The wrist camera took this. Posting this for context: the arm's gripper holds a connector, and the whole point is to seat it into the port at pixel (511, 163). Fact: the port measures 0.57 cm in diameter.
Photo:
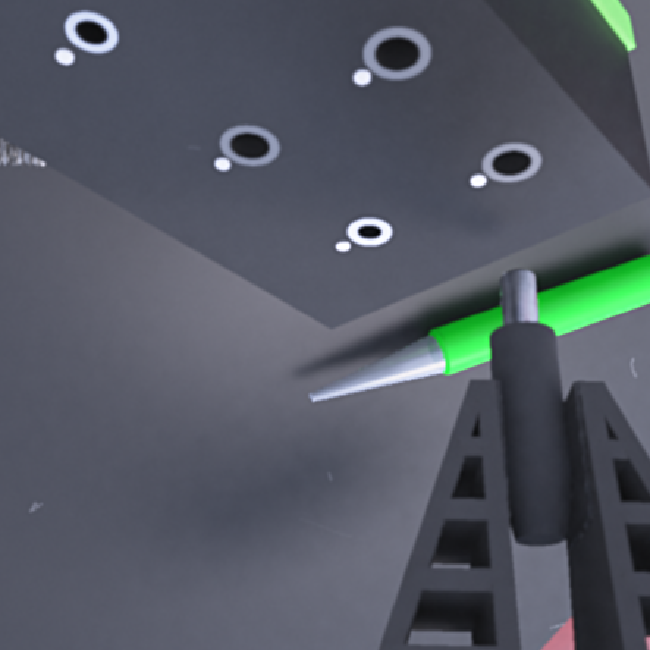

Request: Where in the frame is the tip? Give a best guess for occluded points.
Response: (516, 274)
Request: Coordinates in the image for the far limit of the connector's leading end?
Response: (517, 281)
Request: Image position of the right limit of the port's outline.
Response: (532, 160)
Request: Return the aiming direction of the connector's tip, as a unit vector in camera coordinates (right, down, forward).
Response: [0.02, -0.88, 0.48]
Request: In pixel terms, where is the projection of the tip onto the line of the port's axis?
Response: (515, 201)
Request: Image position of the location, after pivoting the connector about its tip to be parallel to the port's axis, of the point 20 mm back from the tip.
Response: (526, 389)
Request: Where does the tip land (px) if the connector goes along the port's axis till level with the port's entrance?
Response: (513, 239)
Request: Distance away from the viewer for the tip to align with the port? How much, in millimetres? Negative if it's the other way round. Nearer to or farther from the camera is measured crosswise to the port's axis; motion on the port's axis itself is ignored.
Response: -19
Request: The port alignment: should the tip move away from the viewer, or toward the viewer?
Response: Toward
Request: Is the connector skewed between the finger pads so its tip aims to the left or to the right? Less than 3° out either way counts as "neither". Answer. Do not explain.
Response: neither
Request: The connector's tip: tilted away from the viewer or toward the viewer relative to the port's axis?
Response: Toward
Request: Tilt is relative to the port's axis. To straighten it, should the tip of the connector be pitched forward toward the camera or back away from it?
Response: The tip should be pitched back away from the camera.
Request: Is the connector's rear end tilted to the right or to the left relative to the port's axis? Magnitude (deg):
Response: 0°
